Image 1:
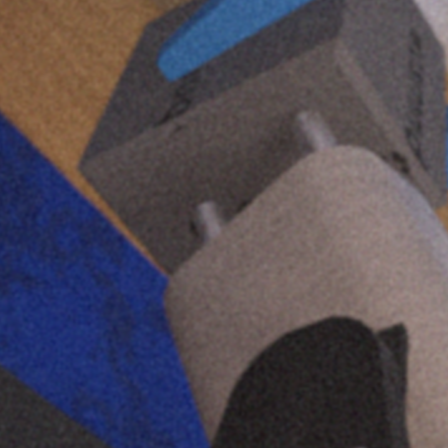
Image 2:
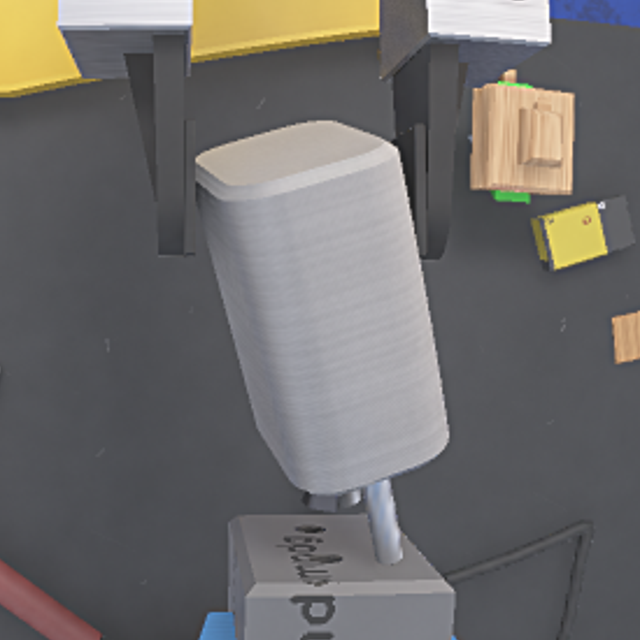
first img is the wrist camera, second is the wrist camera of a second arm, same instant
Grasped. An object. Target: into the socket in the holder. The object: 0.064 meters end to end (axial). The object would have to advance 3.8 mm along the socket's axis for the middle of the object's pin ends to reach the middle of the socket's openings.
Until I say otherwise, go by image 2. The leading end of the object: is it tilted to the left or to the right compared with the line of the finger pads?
right
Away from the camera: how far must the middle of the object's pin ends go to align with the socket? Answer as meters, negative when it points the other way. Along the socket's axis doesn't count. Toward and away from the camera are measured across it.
0.0038
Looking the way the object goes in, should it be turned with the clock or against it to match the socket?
With it
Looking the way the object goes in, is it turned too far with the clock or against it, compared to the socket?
Against it
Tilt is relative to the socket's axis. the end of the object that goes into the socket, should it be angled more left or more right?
left
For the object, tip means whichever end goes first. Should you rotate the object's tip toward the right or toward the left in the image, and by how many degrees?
Toward the left, 12°
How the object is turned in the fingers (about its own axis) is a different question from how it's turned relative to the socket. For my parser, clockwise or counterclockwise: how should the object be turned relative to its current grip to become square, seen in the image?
clockwise
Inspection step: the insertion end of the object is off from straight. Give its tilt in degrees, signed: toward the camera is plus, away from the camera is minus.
-22°
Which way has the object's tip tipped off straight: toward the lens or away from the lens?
Away from the lens, by 22°.
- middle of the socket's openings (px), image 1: (258, 203)
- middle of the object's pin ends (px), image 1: (256, 167)
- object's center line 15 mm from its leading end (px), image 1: (288, 238)
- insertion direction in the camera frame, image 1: [0.04, -0.62, 0.78]
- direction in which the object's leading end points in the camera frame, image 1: [-0.37, -0.64, 0.68]
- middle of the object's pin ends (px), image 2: (368, 528)
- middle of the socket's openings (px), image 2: (317, 542)
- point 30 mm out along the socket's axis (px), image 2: (321, 366)
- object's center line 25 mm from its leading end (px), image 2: (341, 395)
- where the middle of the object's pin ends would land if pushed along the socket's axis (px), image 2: (367, 550)
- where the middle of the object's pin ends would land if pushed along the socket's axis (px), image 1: (259, 151)
